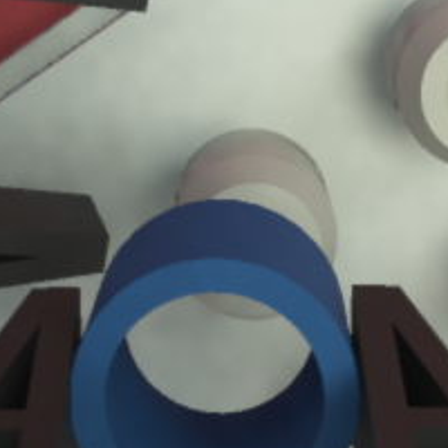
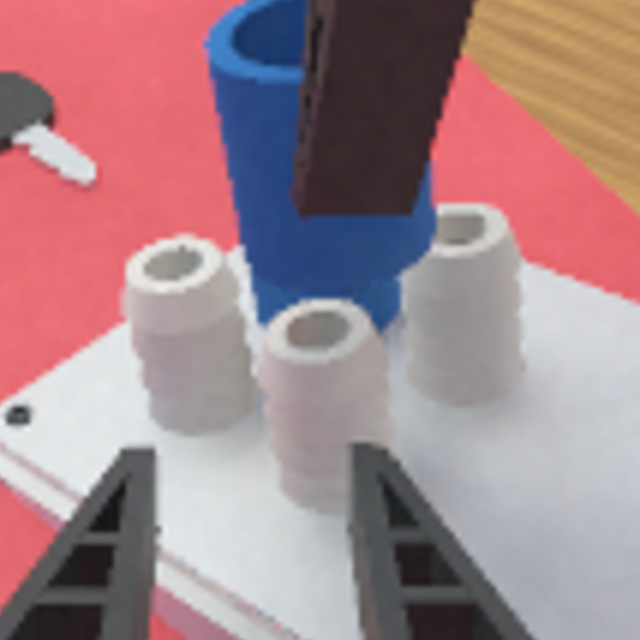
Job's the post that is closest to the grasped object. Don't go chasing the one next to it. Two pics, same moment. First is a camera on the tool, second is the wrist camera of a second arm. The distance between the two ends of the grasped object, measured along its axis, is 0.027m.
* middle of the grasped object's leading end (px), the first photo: (220, 321)
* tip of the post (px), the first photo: (254, 250)
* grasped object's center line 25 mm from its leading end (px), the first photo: (214, 394)
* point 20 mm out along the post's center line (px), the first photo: (258, 295)
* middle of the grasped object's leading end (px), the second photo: (338, 237)
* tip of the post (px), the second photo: (317, 330)
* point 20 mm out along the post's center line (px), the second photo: (297, 194)
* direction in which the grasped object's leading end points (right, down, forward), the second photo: [0.16, 0.73, 0.66]
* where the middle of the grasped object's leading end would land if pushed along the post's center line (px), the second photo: (351, 338)
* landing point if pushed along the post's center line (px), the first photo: (220, 285)

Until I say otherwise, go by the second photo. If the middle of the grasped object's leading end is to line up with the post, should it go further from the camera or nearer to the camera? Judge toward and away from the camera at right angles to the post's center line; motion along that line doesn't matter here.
further

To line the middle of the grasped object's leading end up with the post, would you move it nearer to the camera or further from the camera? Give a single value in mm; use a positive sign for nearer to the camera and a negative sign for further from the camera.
-3

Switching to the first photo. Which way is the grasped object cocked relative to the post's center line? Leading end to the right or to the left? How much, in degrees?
right, 1°

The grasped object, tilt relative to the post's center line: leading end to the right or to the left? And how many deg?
right, 1°
